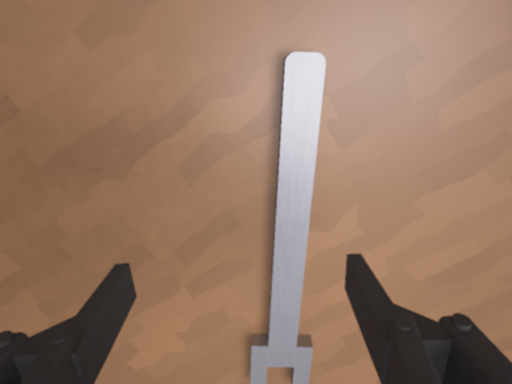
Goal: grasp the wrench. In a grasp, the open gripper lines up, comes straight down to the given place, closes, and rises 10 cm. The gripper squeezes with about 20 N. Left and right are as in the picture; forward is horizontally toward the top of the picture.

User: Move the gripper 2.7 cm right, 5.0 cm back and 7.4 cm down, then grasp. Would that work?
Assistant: Yes.
